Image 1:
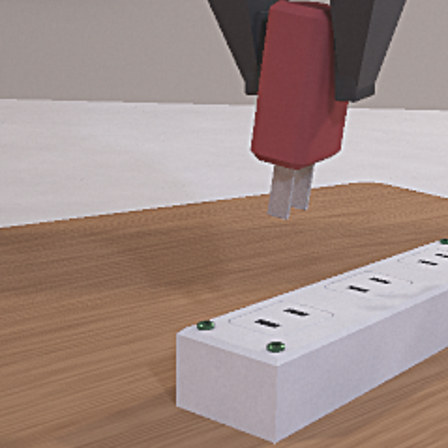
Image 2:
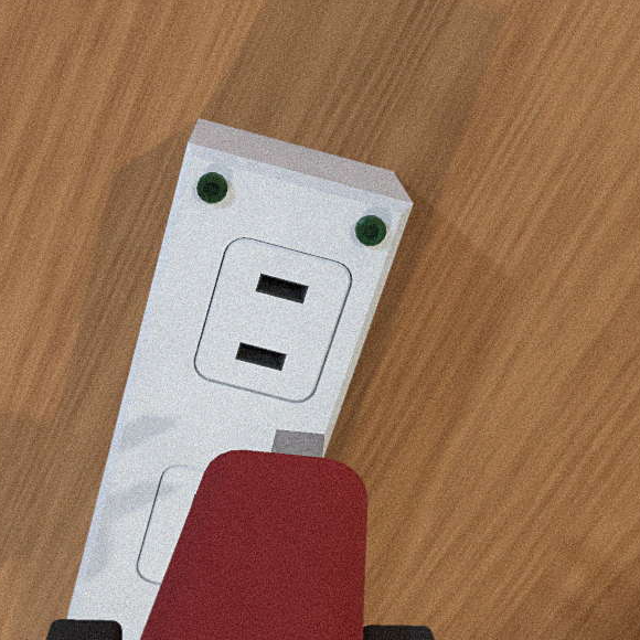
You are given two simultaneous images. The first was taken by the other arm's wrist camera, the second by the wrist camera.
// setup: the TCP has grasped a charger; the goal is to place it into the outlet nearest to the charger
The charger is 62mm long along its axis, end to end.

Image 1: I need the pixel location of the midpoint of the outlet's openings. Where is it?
(282, 317)
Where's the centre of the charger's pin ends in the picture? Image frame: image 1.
(287, 212)
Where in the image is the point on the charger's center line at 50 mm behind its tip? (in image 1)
(312, 48)
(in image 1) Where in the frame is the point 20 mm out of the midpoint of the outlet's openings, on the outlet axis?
(284, 252)
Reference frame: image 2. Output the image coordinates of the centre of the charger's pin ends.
(298, 477)
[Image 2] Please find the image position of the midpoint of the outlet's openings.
(271, 323)
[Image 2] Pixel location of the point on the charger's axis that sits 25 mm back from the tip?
(275, 608)
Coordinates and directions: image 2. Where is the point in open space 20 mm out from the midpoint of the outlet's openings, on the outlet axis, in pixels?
(272, 380)
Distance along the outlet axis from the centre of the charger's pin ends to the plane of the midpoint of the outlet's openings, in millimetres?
29.8 mm
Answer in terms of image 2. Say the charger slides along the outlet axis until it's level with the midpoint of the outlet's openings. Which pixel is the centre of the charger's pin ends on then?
(292, 373)
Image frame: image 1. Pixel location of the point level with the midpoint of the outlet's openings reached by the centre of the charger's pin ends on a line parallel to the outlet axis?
(284, 307)
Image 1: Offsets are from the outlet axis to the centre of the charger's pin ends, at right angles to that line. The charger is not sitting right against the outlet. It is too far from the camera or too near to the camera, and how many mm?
Too far from the camera, by 9.8 mm.
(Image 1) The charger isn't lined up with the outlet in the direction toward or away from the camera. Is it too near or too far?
Too far
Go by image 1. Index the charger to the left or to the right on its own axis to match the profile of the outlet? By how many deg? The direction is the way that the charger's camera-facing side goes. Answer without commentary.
left, 14.7°
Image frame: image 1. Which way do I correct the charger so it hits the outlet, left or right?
left
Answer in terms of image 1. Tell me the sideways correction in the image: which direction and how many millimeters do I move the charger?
Left, 0.7 mm
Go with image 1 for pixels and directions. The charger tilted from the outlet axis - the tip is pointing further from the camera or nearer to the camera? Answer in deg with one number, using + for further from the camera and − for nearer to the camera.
5.1
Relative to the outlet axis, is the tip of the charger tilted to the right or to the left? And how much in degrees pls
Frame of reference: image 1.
left, 6.4°
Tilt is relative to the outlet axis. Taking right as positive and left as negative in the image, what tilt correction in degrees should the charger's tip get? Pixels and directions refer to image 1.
6.4°
